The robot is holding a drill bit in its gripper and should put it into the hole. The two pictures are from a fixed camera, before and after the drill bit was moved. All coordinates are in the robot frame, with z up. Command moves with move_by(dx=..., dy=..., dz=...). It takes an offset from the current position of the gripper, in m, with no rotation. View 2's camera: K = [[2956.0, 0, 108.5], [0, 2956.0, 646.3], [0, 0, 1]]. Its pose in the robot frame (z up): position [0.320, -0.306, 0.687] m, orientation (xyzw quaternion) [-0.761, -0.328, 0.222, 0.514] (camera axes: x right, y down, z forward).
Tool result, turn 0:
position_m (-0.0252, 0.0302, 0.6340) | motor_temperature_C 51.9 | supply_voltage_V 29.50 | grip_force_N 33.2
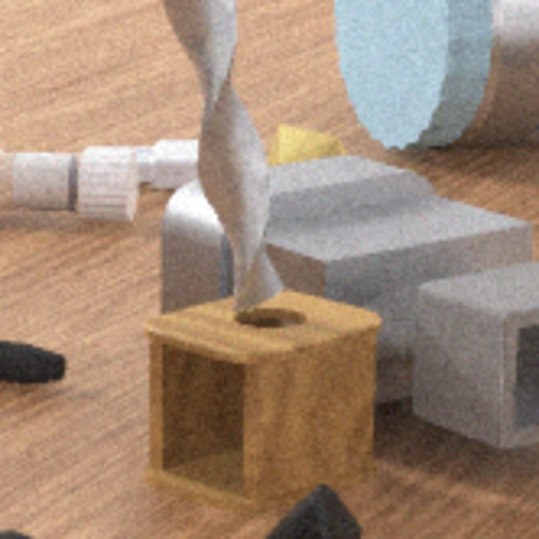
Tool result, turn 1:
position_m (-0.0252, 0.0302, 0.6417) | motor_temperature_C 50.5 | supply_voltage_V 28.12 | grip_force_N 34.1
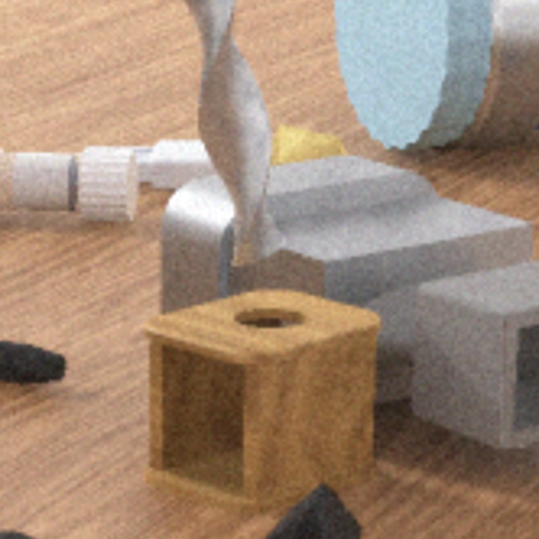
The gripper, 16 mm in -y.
move_by(dx=0.0000, dy=-0.0160, dz=0.0000)

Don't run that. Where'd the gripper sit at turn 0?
(-0.0252, 0.0302, 0.6340)
